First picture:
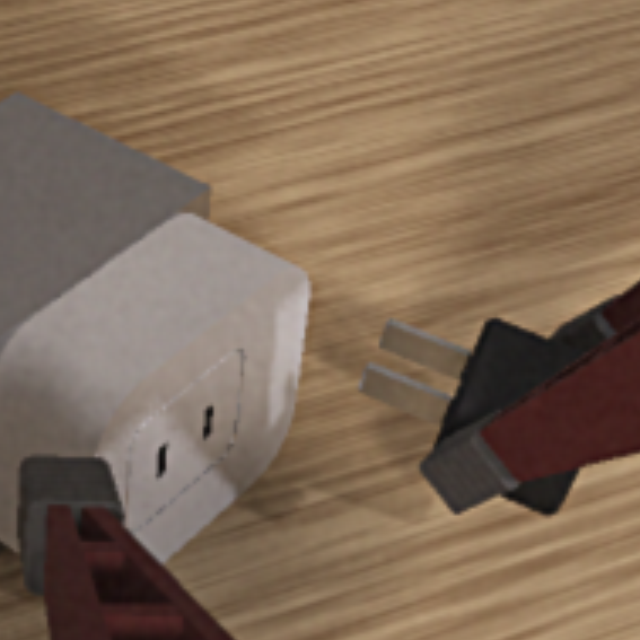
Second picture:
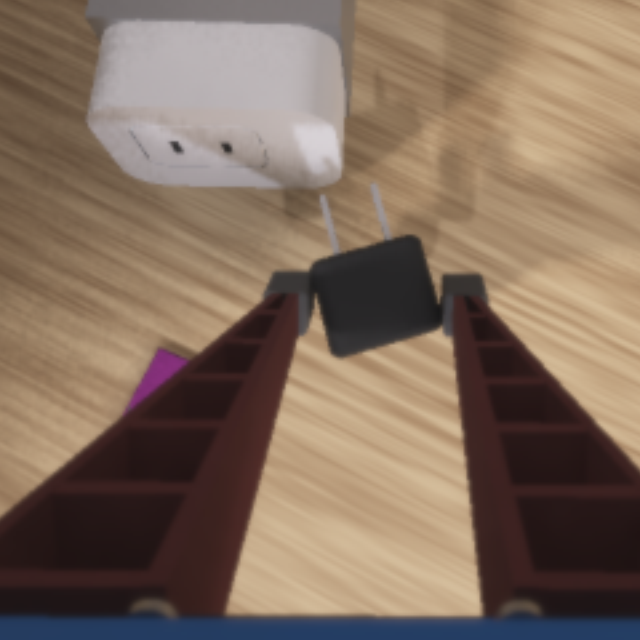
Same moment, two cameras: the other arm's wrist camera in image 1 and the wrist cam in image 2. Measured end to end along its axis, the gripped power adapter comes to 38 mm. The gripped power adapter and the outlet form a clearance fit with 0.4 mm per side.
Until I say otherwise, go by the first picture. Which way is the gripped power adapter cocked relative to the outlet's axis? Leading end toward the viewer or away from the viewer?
toward
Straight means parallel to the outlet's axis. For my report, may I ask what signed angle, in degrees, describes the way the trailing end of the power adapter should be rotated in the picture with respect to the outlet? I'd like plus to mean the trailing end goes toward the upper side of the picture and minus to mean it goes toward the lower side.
-6.0°
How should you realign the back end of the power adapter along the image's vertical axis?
Tilt it down
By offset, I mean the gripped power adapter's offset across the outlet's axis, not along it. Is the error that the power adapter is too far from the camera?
Yes
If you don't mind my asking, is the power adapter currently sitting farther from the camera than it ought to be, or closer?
farther
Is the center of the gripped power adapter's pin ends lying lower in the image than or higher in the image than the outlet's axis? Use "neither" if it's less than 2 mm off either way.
higher
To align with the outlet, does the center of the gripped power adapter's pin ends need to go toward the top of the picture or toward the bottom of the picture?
down
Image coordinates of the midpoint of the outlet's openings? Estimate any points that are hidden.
(185, 441)
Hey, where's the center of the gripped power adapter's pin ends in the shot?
(372, 354)
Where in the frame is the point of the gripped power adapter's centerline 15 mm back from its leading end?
(455, 388)
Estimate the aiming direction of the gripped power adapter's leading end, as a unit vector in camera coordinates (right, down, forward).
[-0.89, -0.37, 0.27]
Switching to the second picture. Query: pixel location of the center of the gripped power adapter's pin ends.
(348, 191)
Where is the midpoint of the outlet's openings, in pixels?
(201, 147)
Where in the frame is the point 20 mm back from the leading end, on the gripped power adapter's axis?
(369, 270)
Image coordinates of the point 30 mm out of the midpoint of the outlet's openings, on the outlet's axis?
(187, 262)
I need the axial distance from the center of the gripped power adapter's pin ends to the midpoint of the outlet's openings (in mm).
12.2 mm
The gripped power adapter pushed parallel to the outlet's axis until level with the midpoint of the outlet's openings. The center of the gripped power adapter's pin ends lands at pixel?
(350, 146)
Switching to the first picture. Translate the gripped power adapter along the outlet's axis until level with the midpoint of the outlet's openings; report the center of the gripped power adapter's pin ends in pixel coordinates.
(314, 323)
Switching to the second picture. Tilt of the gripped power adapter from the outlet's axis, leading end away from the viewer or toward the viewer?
toward
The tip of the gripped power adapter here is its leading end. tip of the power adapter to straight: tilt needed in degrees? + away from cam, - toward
+6.0°
